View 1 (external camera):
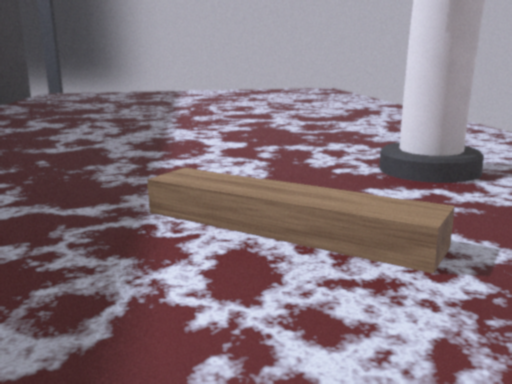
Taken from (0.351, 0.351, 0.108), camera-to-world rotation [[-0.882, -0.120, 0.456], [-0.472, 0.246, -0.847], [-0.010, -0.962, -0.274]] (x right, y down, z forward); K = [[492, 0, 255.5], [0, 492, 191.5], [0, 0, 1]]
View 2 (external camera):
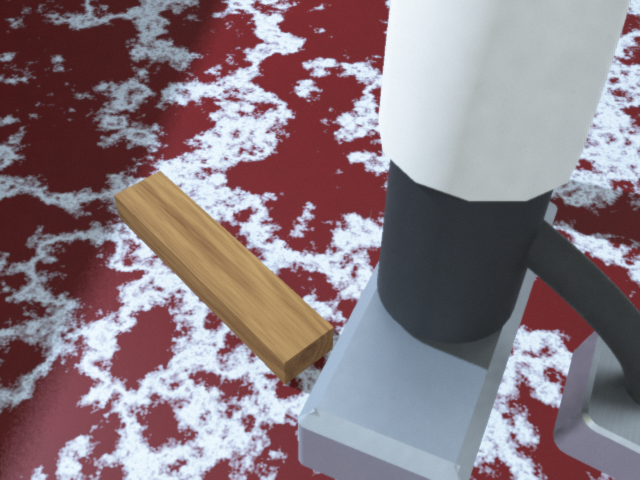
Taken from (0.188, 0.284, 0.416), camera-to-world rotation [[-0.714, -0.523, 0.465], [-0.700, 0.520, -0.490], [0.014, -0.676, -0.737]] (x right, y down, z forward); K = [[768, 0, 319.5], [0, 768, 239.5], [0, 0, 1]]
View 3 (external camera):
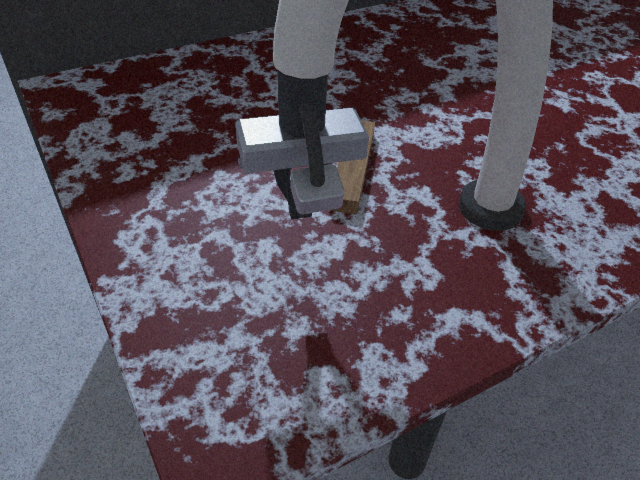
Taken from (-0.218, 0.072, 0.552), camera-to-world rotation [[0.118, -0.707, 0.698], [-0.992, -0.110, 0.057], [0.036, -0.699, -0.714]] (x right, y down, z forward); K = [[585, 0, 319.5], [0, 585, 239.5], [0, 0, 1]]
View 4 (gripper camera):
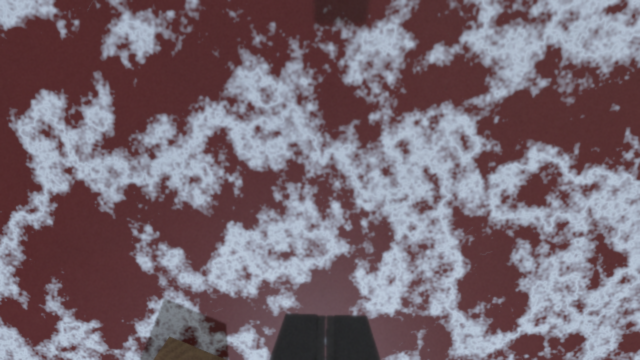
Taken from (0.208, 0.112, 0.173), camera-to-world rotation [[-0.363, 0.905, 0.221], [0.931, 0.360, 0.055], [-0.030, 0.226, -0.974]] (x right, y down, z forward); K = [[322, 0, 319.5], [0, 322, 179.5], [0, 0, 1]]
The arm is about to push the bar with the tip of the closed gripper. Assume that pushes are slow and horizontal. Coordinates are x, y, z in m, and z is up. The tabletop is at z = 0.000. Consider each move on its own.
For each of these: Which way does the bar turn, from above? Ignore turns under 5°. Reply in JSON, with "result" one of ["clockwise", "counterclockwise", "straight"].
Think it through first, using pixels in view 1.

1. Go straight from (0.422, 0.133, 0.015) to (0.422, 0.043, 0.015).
Center of mass: (284, 210)
Path: (339, 246) to (384, 199)
Looking along the push, its line passes 0.052 m right of the center of mass.
Pushing on the right turns it counterclockwise.
Answer: {"result": "counterclockwise"}

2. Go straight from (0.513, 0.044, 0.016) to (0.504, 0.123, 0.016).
Center of mass: (284, 210)
Path: (259, 182) to (210, 215)
Looking along the push, its line passes 0.034 m right of the center of mass.
Pushing on the right turns it counterclockwise.
Answer: {"result": "counterclockwise"}

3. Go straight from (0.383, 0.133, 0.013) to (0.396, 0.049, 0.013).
Center of mass: (284, 210)
Path: (419, 265) to (425, 210)
Looking along the push, its line passes 0.083 m right of the center of mass.
Pushing on the right turns it counterclockwise.
Answer: {"result": "counterclockwise"}
